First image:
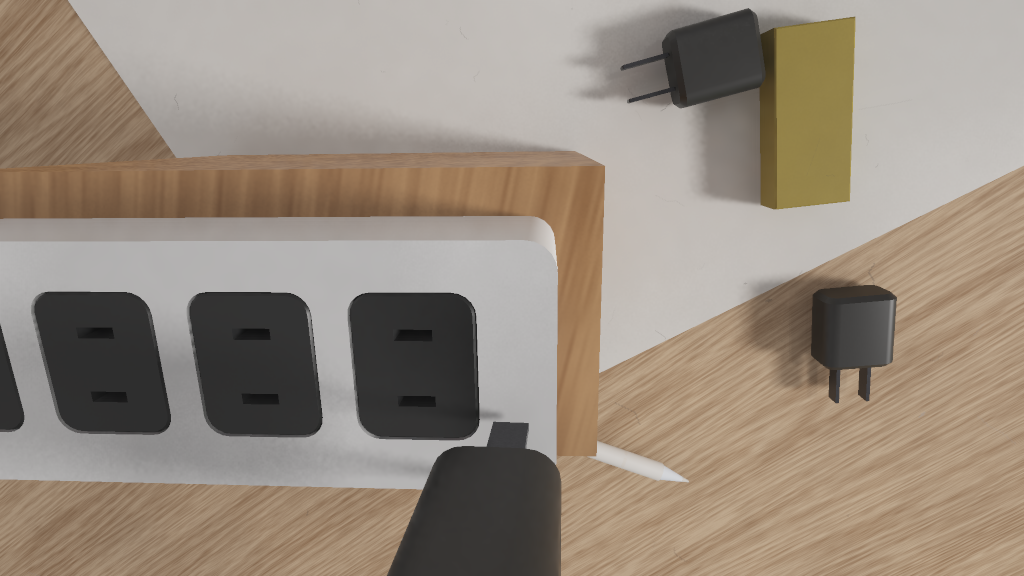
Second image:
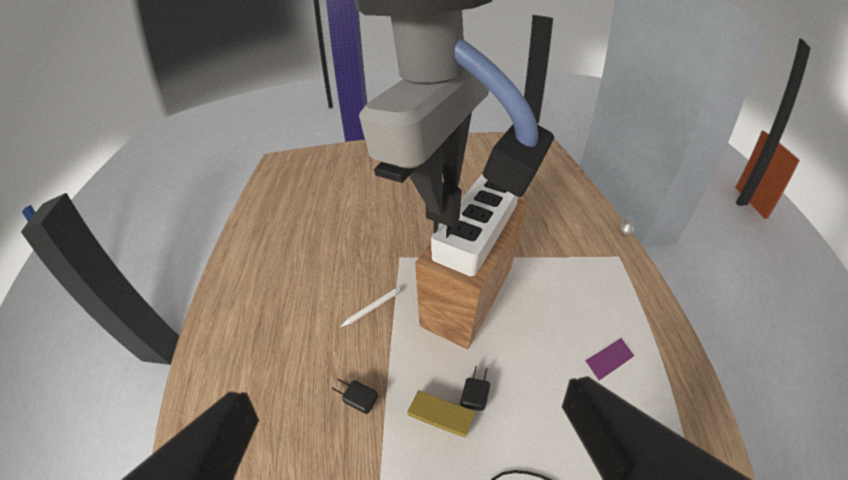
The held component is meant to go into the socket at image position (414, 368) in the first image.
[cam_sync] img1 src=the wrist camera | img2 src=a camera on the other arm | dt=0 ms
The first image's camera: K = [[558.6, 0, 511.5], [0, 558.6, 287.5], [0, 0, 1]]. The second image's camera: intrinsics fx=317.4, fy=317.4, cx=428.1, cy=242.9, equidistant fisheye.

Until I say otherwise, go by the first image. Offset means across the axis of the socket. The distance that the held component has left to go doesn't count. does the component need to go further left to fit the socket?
yes
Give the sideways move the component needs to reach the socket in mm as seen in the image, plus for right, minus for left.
-21 mm
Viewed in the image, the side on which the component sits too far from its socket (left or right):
Right
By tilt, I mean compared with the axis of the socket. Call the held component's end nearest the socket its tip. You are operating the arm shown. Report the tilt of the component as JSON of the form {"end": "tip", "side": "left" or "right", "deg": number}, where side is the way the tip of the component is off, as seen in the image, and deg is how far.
{"end": "tip", "side": "right", "deg": 3}
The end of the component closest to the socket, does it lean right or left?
It leans right.
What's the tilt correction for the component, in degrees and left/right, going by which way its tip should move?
3° left
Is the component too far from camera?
Yes
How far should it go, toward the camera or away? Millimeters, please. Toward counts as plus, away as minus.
+10 mm
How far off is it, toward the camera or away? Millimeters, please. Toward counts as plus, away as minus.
-10 mm
